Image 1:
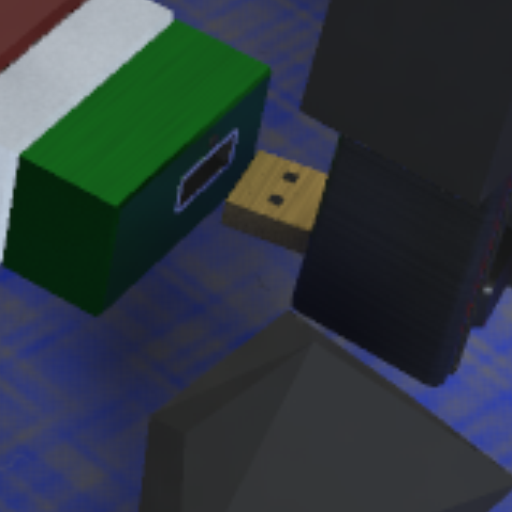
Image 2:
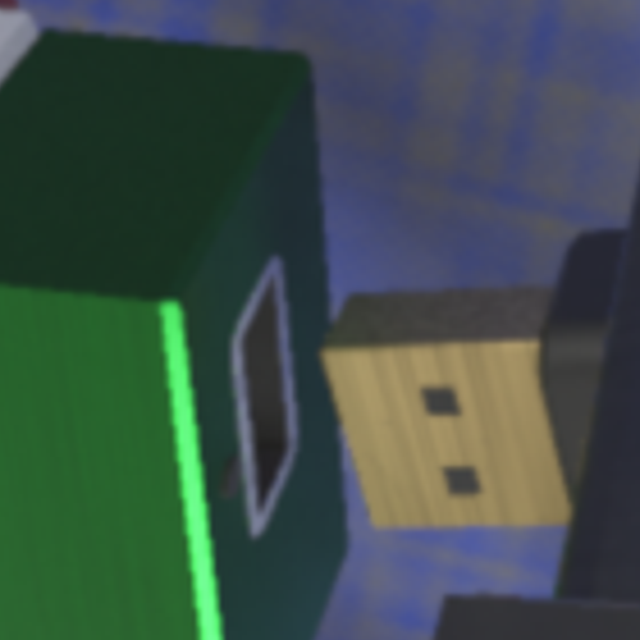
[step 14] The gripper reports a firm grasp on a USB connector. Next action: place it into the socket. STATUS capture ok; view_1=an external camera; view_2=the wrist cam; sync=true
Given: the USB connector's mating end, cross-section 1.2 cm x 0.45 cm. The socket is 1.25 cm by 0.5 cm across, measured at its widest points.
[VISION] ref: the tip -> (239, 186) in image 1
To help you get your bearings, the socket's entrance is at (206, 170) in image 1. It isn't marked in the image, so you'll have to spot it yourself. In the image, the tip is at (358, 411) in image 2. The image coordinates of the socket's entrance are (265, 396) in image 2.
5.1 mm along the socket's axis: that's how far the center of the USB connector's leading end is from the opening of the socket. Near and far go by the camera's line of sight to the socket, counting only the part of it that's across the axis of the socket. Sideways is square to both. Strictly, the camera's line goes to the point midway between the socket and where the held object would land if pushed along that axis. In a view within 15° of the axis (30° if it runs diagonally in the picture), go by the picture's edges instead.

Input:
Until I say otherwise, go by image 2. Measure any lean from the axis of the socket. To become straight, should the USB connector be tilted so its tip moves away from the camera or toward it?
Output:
It should be tilted so its tip moves toward the camera.

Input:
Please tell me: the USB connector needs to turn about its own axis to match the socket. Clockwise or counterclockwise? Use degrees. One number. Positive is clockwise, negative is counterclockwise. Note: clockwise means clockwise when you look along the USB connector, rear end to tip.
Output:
-1

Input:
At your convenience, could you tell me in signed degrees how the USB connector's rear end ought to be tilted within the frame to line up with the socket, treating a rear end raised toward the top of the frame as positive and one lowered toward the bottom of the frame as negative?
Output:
-7°

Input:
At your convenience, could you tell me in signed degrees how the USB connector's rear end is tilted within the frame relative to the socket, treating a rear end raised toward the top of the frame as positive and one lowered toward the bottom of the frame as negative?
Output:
+7°

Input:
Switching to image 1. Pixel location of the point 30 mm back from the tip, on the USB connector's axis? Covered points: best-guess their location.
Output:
(459, 266)

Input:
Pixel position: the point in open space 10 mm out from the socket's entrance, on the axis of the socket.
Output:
(271, 204)

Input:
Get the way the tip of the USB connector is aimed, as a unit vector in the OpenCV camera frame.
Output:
[-0.87, -0.34, 0.35]

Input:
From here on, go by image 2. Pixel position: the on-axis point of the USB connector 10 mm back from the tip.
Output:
(543, 405)

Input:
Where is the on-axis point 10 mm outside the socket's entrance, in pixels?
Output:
(452, 416)

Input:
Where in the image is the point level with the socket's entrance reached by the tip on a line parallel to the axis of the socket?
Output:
(263, 400)

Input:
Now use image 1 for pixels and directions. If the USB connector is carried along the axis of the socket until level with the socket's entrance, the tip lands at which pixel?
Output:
(206, 169)
